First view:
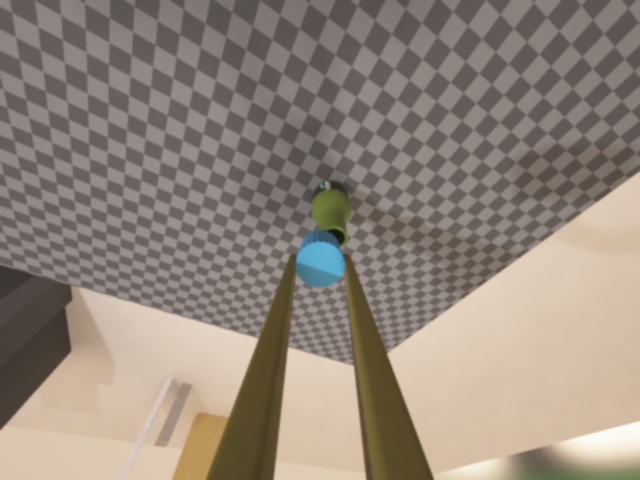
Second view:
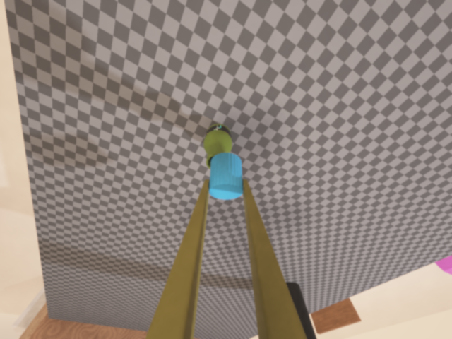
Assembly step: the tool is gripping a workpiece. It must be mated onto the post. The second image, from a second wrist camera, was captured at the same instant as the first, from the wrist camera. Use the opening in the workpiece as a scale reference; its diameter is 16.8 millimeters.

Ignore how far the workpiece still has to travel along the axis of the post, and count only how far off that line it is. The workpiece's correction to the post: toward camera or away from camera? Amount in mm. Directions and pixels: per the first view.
Toward camera, 3.6 mm.
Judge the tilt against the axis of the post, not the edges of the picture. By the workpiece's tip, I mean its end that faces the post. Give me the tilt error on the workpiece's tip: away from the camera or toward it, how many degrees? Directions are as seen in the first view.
Away from the camera, 22°
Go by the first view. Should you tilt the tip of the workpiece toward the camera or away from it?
toward
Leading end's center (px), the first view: (319, 249)
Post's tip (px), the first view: (333, 238)
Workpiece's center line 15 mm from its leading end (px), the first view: (319, 258)
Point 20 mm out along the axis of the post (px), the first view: (335, 261)
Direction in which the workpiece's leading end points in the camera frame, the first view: [-0.01, -0.24, 0.97]
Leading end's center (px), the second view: (226, 162)
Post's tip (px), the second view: (216, 163)
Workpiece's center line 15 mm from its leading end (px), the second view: (226, 179)
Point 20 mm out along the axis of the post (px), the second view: (214, 178)
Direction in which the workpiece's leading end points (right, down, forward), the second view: [0.01, -0.82, 0.57]
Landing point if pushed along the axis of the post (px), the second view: (226, 158)
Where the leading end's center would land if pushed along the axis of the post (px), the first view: (319, 244)
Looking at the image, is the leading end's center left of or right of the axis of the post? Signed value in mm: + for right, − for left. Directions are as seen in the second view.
+7.6
